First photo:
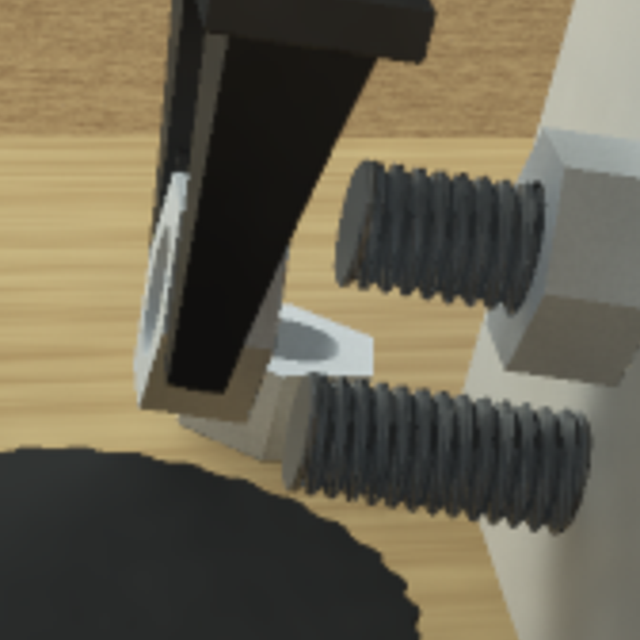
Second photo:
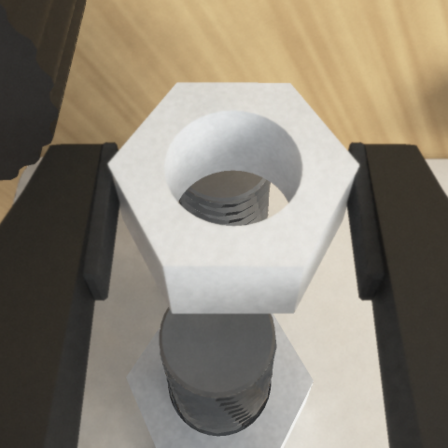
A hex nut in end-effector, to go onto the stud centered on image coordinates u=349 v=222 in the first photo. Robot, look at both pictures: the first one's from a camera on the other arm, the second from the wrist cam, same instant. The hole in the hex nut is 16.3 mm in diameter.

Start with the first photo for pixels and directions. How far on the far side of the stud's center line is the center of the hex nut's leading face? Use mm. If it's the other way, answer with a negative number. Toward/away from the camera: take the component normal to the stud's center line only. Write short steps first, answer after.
The first photo: leading end at (265, 306), stud at (349, 222)
The second photo: leading end at (233, 221), stud at (217, 333)
Let g be the gap along the axis, d the offset away from the first photo's camera, and s the offset downward in the first photo
s ≈ 11.3 mm
In the first photo it looks 8.1 mm out along the axis: 0.98 g + 0.18 d = 8.1
In the second photo it looks 2.9 mm across the axis (right is positive): 0.97 d - 0.25 s = 2.9
Solving: g = 7.2 mm, d = 5.9 mm
=> 5.9

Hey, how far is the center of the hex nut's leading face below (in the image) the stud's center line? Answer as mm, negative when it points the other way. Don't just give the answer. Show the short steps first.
Leading end at (265, 306), stud at (349, 222)
Gap along the axis ≈ 7.2 mm
Pushed straight on, it lands at (323, 314)
Its miss has a component of 95.0 px down in the image
Scale that way ≈ 8.38 px/mm
Offset = 95.0 / 8.38 = 11.3 mm
=> 11.3
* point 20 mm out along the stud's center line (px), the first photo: (185, 198)
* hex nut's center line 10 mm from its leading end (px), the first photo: (184, 294)
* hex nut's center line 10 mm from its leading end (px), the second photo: (233, 180)
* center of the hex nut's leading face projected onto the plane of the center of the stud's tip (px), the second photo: (232, 245)
